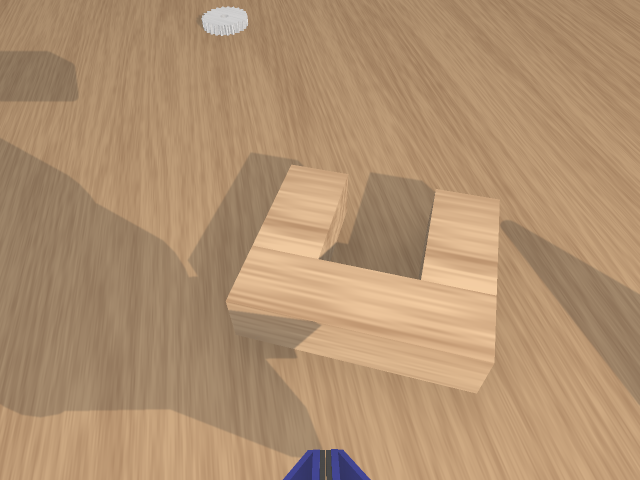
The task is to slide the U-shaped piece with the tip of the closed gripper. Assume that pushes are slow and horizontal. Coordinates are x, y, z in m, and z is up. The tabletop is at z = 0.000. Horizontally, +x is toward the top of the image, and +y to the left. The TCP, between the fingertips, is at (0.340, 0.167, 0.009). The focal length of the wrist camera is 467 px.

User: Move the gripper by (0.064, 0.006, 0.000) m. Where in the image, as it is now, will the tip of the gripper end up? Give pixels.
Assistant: (310, 294)

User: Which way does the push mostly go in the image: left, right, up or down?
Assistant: up

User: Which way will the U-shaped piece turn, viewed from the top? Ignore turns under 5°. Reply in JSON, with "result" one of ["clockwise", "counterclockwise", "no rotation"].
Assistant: {"result": "clockwise"}

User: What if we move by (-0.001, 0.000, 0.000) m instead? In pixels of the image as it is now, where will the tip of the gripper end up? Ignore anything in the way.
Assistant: (325, 467)
